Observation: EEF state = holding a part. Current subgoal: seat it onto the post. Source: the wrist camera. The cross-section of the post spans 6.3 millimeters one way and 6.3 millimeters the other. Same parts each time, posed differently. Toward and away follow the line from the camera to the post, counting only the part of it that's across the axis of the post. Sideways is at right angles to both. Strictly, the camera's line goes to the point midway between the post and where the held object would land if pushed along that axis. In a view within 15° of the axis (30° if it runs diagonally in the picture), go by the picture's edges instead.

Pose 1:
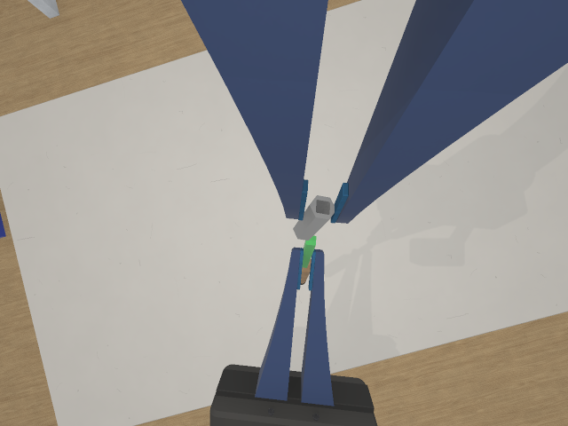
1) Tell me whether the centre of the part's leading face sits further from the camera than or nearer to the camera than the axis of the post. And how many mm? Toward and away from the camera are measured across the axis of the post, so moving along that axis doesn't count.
0.2 mm further

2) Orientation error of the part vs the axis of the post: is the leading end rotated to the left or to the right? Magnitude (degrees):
11° left
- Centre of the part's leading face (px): (303, 230)
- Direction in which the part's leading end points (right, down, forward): [-0.19, 0.38, 0.91]

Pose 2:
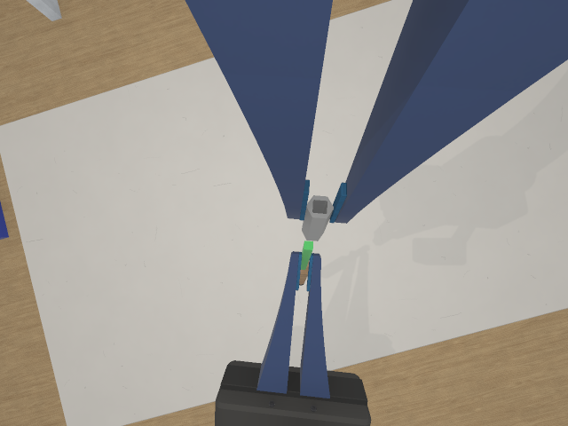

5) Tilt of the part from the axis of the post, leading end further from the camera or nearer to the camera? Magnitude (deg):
0°

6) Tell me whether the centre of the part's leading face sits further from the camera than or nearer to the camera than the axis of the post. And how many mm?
0.0 mm

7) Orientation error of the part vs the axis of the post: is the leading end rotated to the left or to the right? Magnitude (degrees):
0°
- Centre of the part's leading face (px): (312, 231)
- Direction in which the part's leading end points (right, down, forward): [0.00, 0.40, 0.92]

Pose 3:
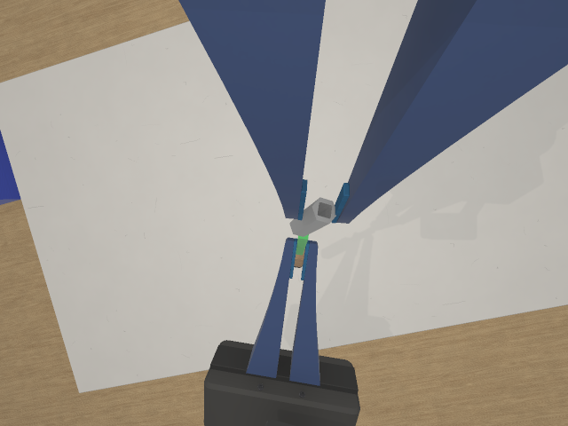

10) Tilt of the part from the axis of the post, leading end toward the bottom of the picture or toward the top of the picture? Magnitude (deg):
1° up

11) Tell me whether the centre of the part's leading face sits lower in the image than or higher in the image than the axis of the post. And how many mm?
2.2 mm higher

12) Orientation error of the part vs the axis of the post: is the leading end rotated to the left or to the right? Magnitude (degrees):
17° left
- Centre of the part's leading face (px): (299, 226)
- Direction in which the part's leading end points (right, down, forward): [-0.28, 0.26, 0.92]

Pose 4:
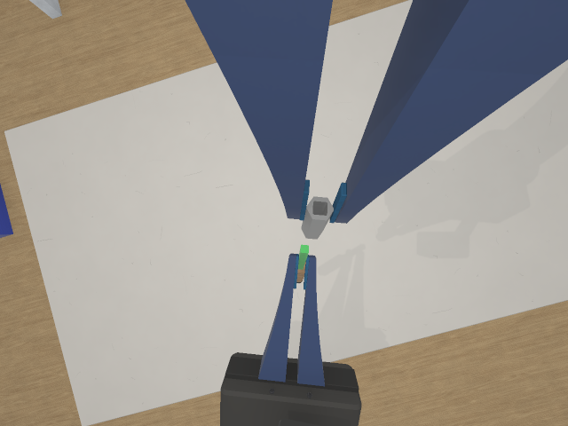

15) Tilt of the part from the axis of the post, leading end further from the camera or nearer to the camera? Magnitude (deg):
2° further

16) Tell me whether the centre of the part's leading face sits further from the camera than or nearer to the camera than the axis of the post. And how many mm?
0.6 mm nearer

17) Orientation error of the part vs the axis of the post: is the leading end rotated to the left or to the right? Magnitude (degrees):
1° left
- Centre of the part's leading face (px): (312, 229)
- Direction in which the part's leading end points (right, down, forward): [0.00, 0.35, 0.94]

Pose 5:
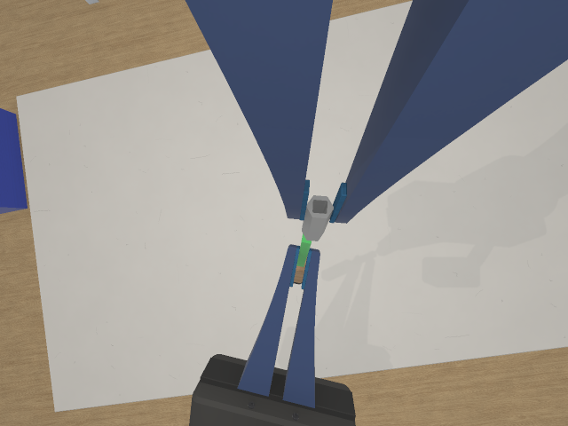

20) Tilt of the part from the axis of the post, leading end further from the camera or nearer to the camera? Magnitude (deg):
0°

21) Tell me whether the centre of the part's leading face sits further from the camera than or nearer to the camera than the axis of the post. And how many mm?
0.9 mm further

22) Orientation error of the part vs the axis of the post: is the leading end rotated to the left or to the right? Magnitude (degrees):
0°
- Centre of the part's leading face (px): (312, 231)
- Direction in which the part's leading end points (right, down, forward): [0.00, 0.40, 0.92]

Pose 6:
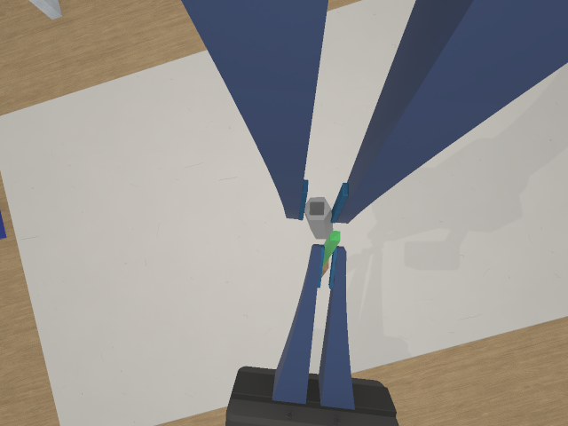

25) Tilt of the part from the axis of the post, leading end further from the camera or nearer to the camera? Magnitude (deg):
8° further

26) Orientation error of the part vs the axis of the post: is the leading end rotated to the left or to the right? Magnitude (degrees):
9° right
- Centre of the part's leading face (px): (321, 229)
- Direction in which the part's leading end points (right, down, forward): [0.20, 0.35, 0.92]

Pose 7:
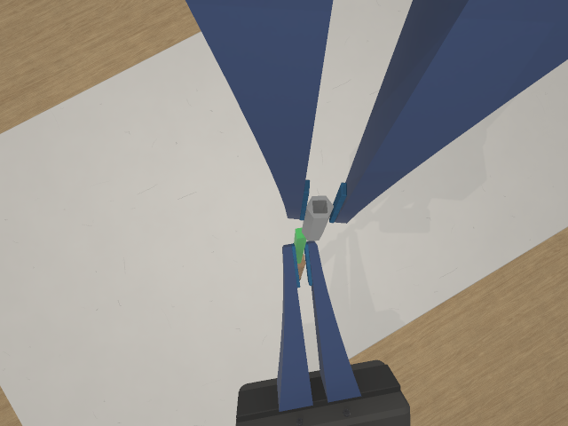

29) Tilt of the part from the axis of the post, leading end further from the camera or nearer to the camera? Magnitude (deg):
0°

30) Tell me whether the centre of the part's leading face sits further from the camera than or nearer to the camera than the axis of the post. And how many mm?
2.3 mm further

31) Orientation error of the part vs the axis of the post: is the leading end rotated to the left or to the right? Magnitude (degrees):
0°
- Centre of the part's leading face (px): (312, 231)
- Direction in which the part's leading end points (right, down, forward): [0.00, 0.40, 0.92]

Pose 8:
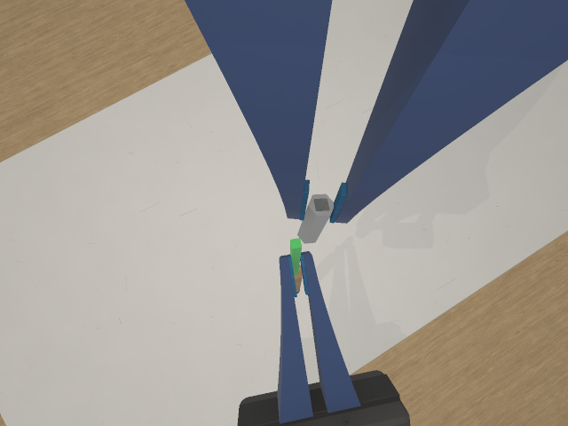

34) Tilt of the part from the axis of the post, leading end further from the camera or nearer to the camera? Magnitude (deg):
2° nearer

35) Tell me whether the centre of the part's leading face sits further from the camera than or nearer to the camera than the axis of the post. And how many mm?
2.2 mm further

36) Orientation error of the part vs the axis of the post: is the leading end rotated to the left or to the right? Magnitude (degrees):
6° left
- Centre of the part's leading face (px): (308, 234)
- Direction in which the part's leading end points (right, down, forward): [-0.10, 0.47, 0.88]
